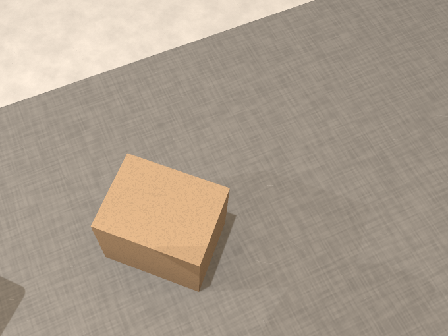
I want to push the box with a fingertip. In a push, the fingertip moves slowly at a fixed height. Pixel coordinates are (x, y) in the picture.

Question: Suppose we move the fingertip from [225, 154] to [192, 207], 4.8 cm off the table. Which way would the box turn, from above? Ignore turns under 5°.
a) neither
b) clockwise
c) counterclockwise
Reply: b
